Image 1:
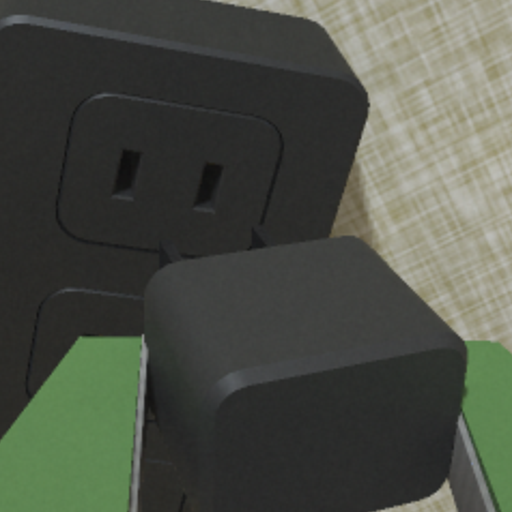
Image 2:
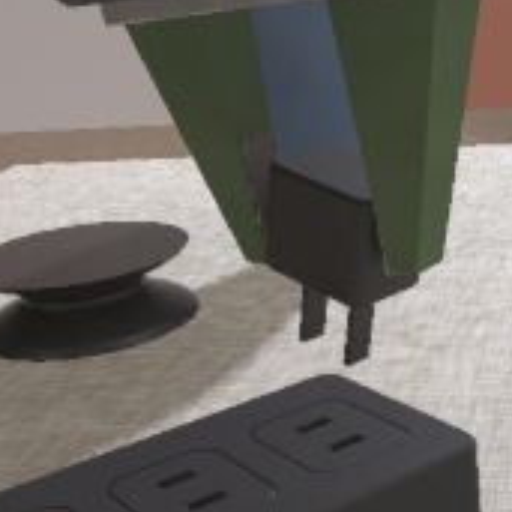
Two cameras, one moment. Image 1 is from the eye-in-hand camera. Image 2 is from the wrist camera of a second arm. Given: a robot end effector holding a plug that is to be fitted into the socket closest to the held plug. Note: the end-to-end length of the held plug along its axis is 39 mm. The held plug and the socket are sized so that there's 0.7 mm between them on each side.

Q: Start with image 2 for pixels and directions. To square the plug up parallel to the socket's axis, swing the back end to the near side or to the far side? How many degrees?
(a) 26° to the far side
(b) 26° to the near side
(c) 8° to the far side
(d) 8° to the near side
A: c
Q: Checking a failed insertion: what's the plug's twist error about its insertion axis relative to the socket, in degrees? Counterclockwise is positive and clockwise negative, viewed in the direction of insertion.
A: 12°
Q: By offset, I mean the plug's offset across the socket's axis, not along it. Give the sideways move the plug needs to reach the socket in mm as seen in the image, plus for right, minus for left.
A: -2.9 mm
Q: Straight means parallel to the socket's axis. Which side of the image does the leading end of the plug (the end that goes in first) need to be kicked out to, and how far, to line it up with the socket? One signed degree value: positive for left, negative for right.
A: -10°
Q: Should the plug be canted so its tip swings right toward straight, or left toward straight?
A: Right
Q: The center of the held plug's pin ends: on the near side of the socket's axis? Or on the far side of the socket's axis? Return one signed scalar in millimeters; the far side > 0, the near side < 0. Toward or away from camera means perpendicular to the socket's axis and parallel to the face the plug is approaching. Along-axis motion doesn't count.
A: -3.2
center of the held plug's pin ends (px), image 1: [210, 252]
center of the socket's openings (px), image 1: [168, 181]
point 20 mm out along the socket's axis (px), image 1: [177, 250]
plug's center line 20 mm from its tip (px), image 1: [265, 335]
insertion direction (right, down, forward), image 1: [-0.08, -0.44, 0.89]
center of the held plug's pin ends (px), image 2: [333, 350]
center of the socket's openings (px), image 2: [329, 433]
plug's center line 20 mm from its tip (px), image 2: [341, 262]
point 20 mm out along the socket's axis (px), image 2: [319, 348]
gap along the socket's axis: 20.5 mm
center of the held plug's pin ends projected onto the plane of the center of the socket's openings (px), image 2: [343, 438]
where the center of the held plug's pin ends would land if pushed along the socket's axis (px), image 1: [197, 181]
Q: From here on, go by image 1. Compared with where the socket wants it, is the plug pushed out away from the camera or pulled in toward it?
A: Pushed out
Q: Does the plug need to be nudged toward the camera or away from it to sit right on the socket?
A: Toward it
